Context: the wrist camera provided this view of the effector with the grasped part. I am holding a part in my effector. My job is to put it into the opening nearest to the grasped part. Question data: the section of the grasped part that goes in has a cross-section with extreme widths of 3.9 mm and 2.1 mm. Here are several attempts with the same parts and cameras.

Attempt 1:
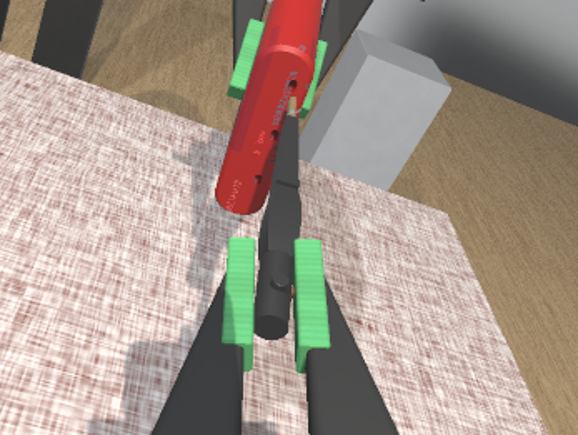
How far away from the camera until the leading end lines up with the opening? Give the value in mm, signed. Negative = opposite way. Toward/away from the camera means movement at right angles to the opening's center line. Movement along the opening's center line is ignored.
-1.2
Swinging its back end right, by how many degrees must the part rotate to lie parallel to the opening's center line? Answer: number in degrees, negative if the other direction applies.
-2
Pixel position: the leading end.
(292, 101)

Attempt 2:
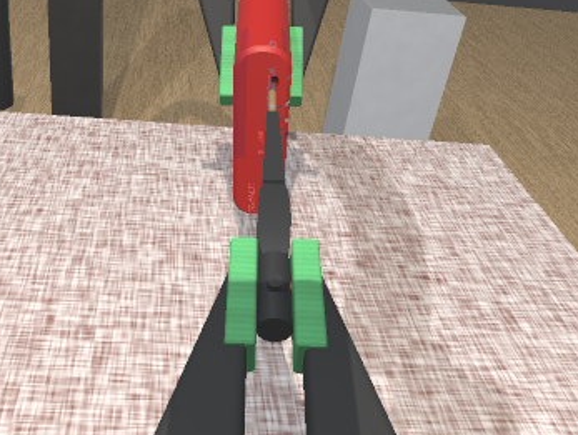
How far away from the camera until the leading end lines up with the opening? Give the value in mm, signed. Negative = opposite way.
1.8
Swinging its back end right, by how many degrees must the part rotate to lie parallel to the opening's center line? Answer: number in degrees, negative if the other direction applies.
0
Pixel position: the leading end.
(272, 95)

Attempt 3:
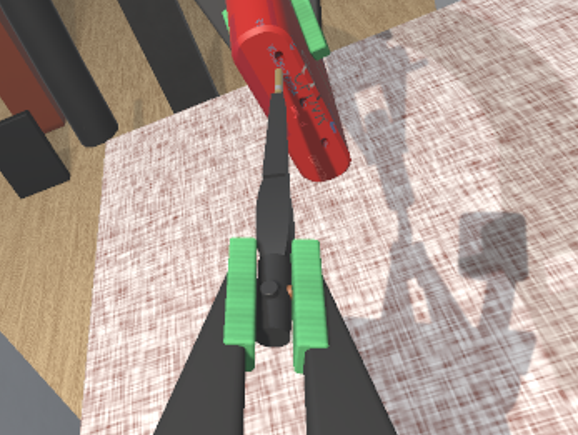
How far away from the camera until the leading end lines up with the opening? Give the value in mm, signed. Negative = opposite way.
-1.7
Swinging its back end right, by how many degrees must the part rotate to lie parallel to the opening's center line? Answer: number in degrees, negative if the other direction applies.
7
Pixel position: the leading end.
(279, 72)

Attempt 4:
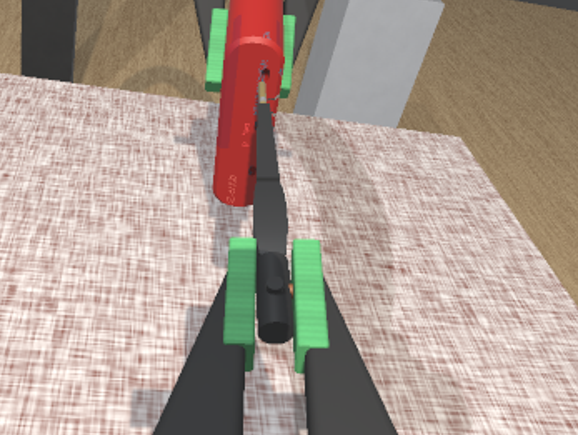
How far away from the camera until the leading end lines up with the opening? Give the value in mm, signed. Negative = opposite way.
-0.6
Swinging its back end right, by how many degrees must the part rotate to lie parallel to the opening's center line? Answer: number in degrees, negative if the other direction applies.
-2
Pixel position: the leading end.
(261, 86)
